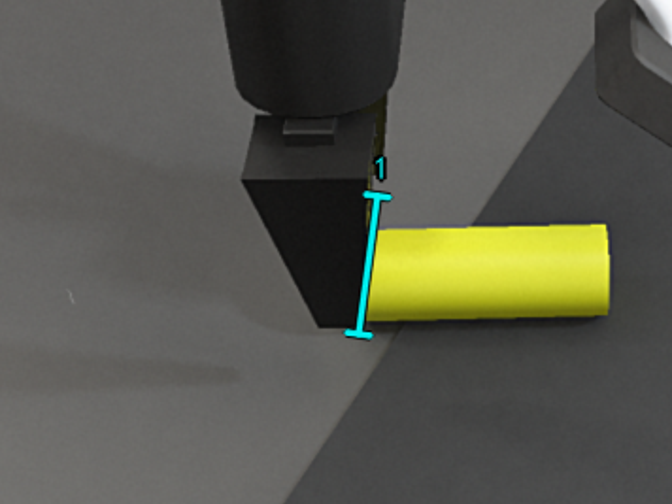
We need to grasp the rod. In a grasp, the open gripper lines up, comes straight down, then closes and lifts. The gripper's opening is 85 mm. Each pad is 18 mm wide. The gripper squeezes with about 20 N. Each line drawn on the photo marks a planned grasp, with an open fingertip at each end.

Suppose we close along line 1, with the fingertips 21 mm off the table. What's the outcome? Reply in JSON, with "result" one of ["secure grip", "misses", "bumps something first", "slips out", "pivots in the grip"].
{"result": "secure grip"}
